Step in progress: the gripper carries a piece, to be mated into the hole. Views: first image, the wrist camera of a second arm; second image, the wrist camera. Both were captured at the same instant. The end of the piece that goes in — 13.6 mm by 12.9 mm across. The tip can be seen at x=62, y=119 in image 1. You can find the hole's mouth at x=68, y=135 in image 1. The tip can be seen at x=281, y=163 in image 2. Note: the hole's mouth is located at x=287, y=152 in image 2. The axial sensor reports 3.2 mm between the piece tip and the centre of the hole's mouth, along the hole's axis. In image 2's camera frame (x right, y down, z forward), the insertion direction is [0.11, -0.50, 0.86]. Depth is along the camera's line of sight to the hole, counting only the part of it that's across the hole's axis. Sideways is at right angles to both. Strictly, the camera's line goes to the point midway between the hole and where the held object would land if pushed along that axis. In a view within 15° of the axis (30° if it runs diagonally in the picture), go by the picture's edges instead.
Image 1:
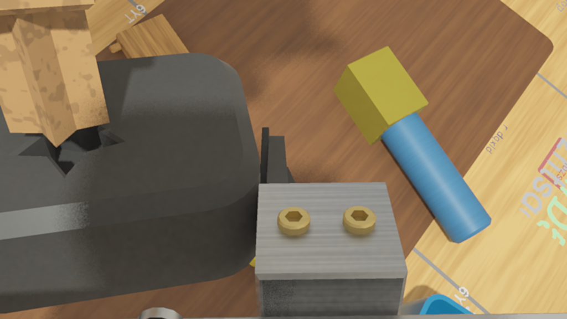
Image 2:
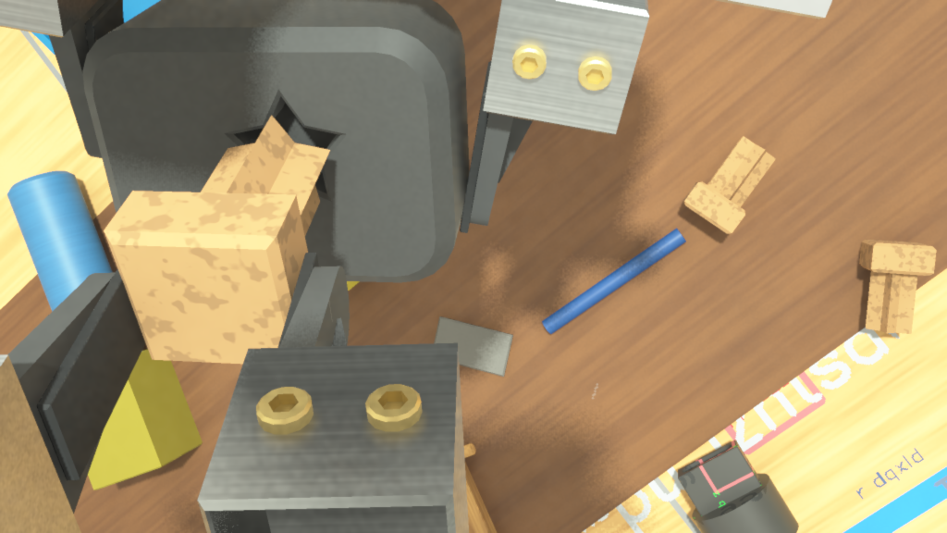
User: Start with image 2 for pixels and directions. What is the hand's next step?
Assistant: Swing the piece's rear end 8° toward the top of the picture, pivoting on its tip. Then push it straight in.
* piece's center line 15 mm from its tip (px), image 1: x=34, y=21
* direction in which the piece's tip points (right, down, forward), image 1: [-0.01, 0.80, 0.60]
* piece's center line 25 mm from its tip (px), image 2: x=217, y=287
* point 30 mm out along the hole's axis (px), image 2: x=206, y=266
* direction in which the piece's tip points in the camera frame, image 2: [0.12, -0.62, 0.77]
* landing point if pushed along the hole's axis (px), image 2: x=288, y=153
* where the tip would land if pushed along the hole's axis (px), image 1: x=68, y=135
